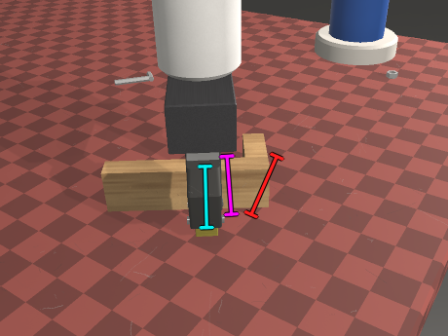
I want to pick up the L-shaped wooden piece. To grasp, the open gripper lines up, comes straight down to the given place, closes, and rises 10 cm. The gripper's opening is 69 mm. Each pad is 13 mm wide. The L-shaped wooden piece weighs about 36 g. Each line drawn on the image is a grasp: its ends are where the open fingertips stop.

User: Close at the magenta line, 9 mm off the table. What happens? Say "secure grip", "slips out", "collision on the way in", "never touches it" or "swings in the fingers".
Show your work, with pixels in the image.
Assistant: Open fingertips: (226, 156) and (231, 214)
Way in: clear.
The fingers overlap it by 20 mm from their tips.
Width at the pads: 26 mm
Once gripped, the pads press on it head-on.
Weight: about 36 g
Center of mass: (203, 179), 18 mm horizontally from the middle of where it's gripped
The pads can hold that.
Answer: secure grip
